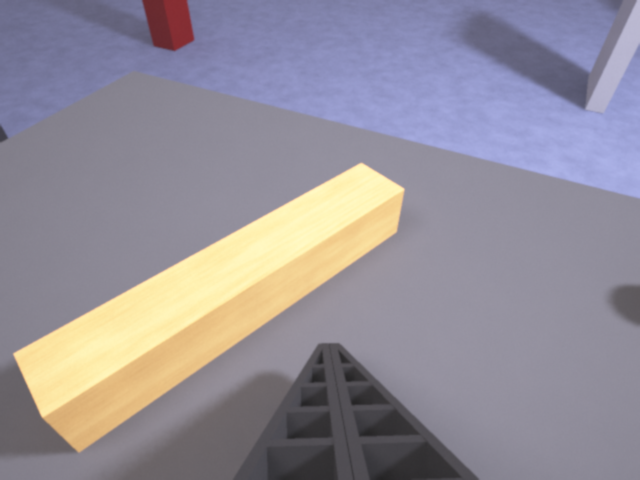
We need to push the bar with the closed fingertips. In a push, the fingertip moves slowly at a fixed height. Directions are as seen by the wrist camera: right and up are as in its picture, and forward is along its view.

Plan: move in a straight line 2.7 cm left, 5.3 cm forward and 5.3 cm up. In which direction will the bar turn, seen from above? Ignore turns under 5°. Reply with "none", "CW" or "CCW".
CCW

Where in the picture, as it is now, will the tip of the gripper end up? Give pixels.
(273, 223)

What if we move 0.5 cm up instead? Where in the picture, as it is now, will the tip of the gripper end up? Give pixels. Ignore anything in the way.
(329, 344)

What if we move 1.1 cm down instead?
(329, 386)
